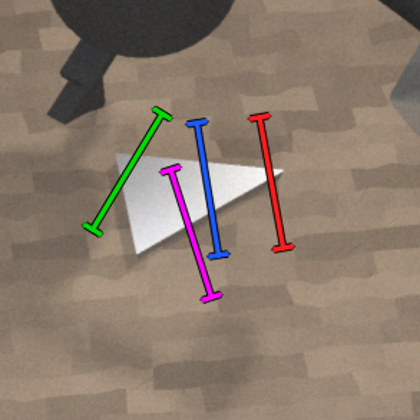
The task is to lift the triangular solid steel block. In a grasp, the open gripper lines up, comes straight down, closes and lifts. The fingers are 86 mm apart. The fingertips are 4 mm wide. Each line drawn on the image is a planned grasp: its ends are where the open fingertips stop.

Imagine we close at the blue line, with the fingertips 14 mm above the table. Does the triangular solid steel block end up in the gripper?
Yes.
